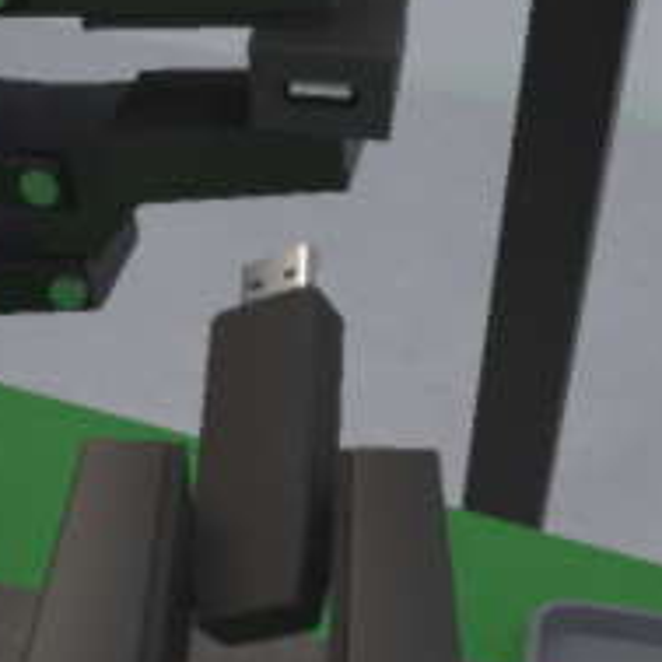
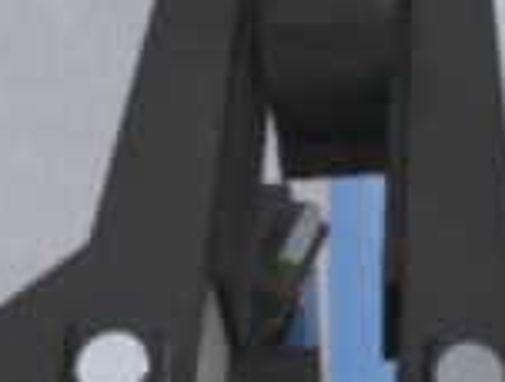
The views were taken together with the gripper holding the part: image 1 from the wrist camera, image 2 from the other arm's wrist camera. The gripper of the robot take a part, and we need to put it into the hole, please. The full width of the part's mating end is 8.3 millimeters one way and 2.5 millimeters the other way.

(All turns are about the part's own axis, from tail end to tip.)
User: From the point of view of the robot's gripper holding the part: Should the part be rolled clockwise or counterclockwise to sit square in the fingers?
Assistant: clockwise
